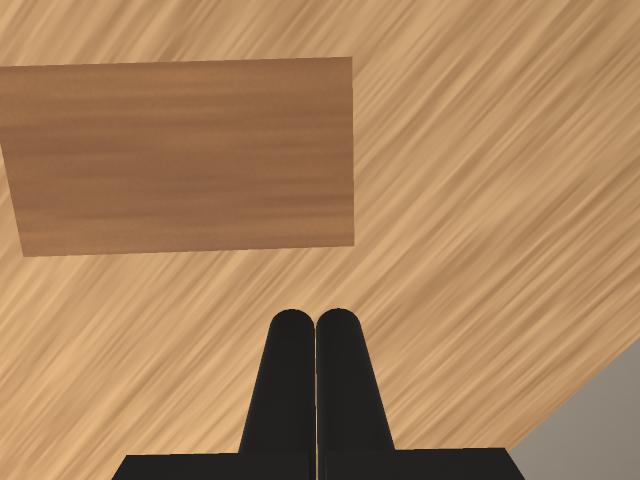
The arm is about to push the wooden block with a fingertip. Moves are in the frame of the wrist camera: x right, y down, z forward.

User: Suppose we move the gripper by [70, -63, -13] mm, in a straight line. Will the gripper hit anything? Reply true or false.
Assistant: false

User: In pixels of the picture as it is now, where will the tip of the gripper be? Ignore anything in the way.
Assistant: [594, 93]

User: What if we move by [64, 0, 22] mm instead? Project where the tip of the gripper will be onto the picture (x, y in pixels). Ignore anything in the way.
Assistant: [504, 318]

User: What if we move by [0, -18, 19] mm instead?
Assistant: [316, 267]

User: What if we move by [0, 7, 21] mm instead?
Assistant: [316, 340]

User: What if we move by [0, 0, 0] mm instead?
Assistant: [315, 334]
